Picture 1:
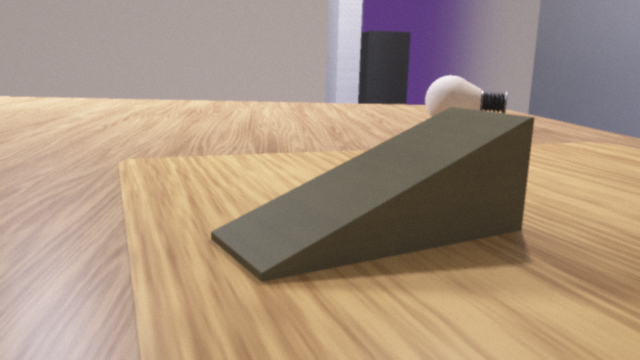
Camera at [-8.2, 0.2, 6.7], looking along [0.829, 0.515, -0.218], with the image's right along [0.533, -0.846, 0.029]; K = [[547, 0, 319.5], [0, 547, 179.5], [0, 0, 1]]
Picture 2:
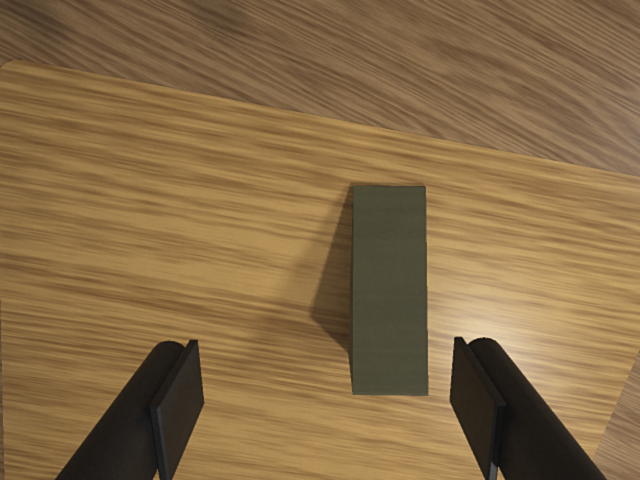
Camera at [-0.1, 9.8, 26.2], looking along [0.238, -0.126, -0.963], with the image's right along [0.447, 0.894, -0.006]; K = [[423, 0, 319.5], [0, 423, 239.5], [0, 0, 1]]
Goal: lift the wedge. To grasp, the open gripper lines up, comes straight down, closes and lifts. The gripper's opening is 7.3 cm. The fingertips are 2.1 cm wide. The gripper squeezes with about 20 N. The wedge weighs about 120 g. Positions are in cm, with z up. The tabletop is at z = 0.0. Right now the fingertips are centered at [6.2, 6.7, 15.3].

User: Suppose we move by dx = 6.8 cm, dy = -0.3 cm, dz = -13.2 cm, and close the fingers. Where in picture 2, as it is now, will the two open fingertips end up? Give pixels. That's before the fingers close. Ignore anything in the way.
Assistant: [309, 340] and [425, 338]

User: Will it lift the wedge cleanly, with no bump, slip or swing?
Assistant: Yes

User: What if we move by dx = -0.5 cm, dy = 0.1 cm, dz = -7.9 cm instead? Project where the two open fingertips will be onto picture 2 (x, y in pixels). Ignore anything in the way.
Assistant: [243, 266] and [399, 264]

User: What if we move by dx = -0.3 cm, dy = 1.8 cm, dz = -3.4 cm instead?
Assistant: [266, 292] and [467, 290]
